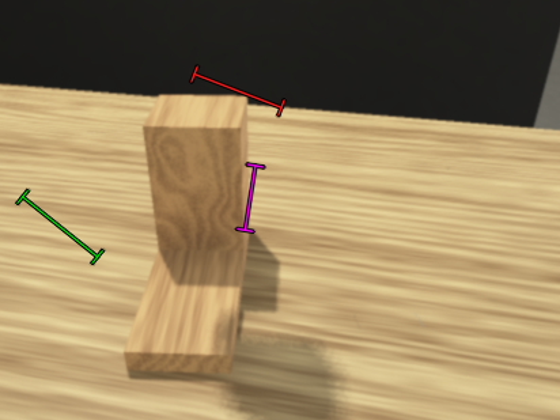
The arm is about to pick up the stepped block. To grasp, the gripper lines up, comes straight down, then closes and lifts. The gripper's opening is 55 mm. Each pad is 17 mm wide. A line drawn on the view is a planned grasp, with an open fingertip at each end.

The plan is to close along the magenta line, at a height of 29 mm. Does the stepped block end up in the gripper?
Yes.
